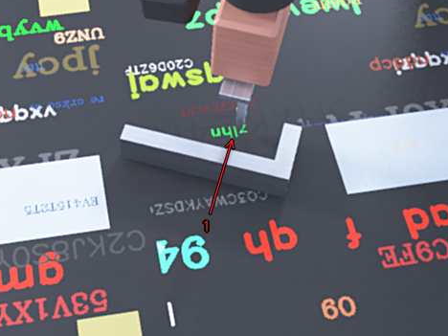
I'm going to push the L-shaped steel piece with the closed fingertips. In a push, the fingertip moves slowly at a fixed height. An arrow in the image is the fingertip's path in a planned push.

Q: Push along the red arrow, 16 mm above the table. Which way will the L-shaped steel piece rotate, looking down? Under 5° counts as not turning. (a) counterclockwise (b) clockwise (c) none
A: a
